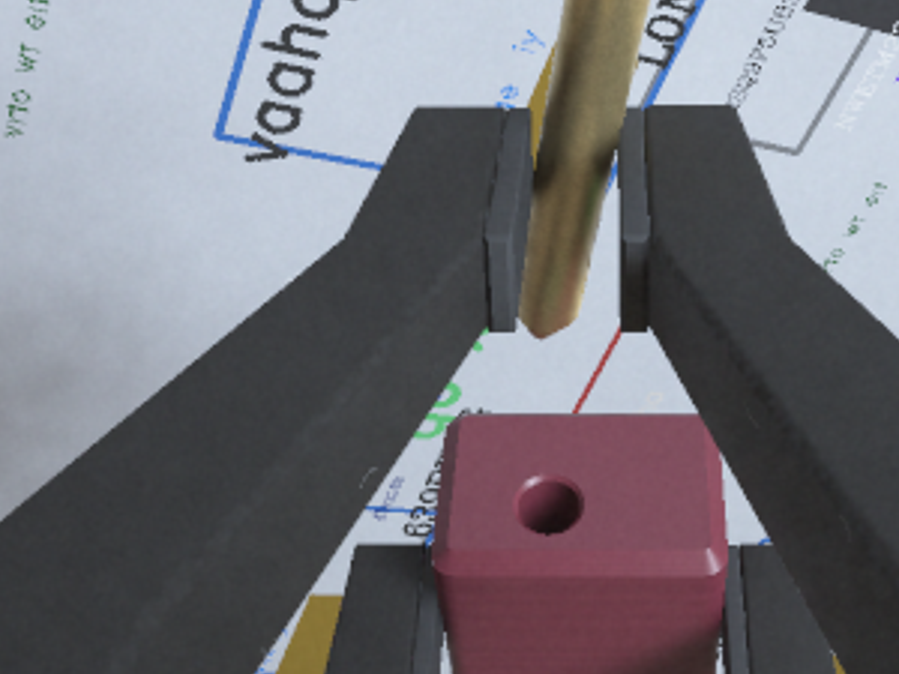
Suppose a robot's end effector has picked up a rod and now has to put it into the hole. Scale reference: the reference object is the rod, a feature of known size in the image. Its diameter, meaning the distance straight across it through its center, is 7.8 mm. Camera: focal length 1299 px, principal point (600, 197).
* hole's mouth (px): (548, 504)
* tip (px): (540, 331)
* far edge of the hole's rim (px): (547, 478)
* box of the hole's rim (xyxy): [517, 478, 579, 531]
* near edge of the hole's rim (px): (550, 531)
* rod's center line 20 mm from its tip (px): (565, 206)
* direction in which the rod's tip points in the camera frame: [-0.16, 0.73, 0.66]
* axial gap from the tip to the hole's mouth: 29.7 mm
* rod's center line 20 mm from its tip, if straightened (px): (532, 205)
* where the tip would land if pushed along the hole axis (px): (549, 482)
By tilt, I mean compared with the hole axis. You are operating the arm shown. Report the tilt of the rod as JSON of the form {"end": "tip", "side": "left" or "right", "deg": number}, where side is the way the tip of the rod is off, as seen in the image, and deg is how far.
{"end": "tip", "side": "left", "deg": 10}
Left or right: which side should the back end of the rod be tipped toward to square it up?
Left
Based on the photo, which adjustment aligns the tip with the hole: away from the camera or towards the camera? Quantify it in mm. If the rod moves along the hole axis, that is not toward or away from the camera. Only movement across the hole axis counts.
3.3 mm towards
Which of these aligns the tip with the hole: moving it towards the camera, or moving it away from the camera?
towards
